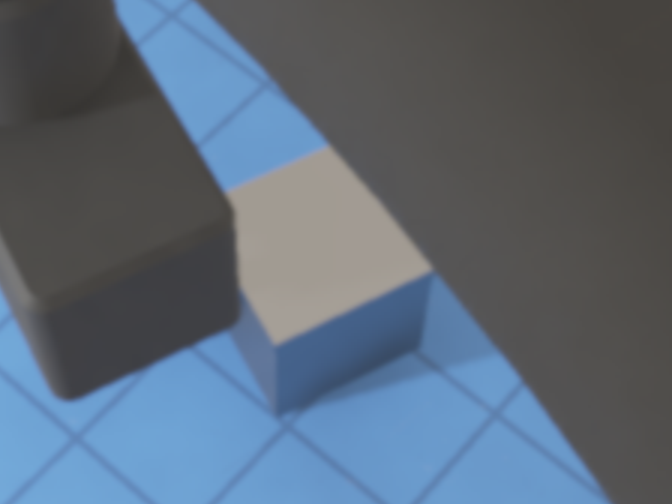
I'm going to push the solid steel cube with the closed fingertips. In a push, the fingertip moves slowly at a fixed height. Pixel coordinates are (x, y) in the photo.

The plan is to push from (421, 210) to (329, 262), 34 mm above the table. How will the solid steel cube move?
It slides along with almost no turn.
